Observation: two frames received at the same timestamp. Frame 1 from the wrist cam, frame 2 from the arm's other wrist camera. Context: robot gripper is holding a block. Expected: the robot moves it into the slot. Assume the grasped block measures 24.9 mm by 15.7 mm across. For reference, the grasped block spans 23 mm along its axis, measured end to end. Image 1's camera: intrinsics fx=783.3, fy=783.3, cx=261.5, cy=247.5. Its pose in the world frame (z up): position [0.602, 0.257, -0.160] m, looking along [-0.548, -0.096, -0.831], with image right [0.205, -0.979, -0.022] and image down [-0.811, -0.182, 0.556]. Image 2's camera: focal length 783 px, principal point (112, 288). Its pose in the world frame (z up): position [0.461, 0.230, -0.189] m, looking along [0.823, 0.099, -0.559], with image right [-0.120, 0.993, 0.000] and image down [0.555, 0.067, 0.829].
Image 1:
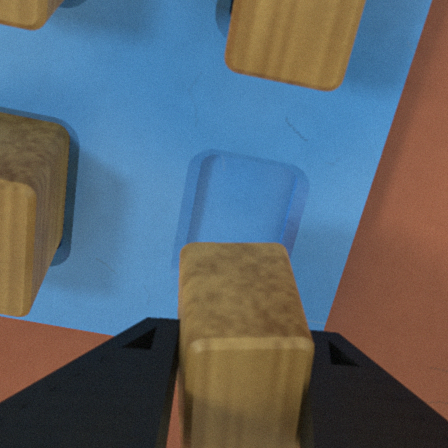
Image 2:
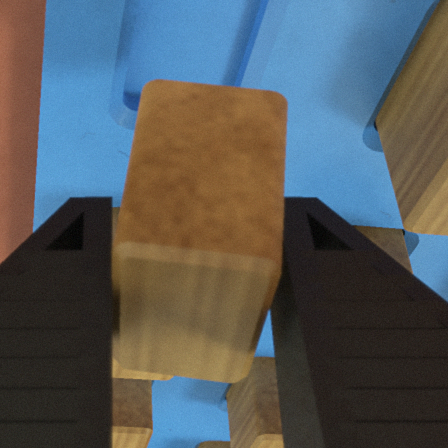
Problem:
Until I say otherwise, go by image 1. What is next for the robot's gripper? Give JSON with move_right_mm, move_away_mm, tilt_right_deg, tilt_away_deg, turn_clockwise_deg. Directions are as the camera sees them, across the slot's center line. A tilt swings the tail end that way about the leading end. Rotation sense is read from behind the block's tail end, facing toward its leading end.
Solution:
{"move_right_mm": 0.2, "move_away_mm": -1.1, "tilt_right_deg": -9, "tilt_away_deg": 1, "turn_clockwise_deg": 7}
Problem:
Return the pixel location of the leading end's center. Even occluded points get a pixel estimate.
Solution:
(228, 307)
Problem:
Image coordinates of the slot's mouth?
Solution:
(237, 231)
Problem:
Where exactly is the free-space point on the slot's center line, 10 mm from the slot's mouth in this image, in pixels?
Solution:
(234, 264)
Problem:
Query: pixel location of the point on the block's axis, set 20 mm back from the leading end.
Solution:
(243, 399)
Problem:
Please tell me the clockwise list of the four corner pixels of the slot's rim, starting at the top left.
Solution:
(202, 157), (300, 176), (268, 297), (178, 281)
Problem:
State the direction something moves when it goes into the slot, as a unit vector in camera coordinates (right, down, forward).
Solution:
[0.02, -0.56, 0.83]
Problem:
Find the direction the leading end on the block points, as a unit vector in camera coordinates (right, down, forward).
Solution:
[-0.13, -0.54, 0.83]
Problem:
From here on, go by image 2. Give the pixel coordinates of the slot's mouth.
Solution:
(193, 54)
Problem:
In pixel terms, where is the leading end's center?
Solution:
(205, 157)
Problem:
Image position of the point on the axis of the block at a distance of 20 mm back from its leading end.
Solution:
(189, 299)
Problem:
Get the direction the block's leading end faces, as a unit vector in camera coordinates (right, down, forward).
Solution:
[0.15, -0.83, 0.53]
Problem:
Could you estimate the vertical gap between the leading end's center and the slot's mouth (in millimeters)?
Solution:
20 mm
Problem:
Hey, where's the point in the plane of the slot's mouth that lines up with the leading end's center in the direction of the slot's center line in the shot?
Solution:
(195, 48)
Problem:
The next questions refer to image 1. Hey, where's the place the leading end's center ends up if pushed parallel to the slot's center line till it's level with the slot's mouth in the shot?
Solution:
(235, 236)
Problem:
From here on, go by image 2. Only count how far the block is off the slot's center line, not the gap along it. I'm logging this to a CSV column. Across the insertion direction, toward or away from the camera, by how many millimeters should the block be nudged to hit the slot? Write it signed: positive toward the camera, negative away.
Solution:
-1
